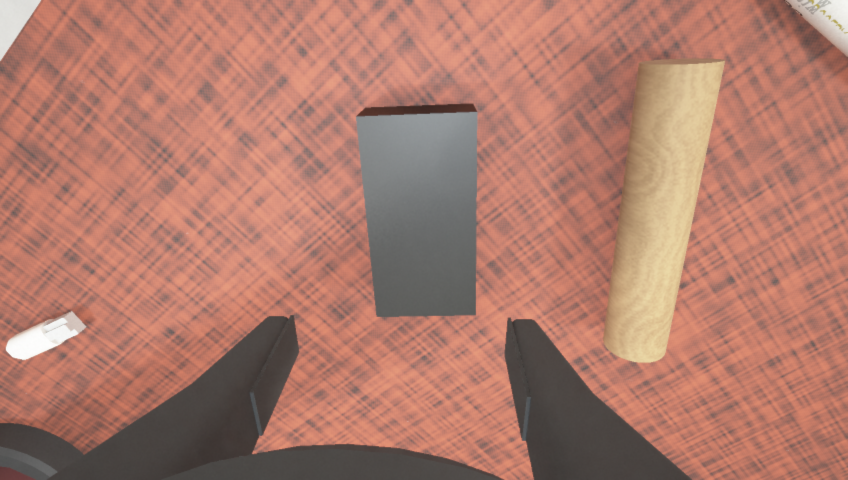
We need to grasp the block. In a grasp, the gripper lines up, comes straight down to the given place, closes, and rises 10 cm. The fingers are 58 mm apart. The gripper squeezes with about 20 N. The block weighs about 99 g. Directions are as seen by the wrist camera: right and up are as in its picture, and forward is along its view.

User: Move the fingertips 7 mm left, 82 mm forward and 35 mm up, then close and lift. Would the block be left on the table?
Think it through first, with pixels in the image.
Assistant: Open fingertips: (331, 220) and (457, 221)
Their height above the table: 13 mm
Way in: a finger hits the block at (460, 217).
Answer: Yes

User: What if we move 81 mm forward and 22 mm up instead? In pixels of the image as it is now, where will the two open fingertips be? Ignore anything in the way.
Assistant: (346, 248) and (473, 249)

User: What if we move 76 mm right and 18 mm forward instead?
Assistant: (550, 322) and (736, 324)

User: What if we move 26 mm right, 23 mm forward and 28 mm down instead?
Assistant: (396, 404) and (573, 407)

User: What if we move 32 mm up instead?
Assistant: (296, 220) and (505, 221)

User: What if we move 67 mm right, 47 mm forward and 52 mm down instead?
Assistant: (504, 444) and (658, 447)

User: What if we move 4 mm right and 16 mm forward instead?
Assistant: (324, 323) and (509, 325)

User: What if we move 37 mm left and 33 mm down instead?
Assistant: (165, 451) and (372, 456)

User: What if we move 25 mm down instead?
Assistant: (296, 424) and (505, 428)
